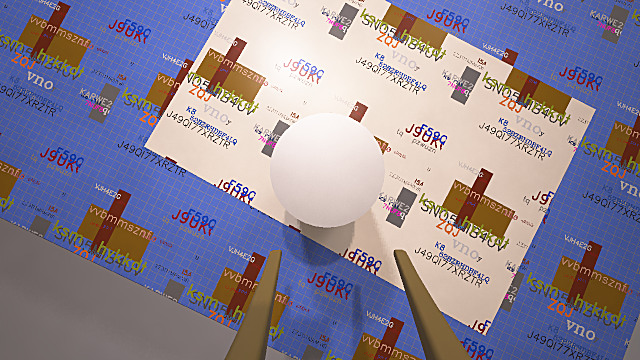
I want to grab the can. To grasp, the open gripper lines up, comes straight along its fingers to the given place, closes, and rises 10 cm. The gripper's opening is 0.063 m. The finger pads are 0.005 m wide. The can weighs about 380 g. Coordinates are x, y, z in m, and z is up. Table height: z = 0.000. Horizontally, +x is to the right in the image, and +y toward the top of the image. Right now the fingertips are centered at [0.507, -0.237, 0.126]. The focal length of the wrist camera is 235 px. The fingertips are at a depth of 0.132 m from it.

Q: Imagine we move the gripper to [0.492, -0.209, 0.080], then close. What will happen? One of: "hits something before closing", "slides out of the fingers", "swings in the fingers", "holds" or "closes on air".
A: hits something before closing
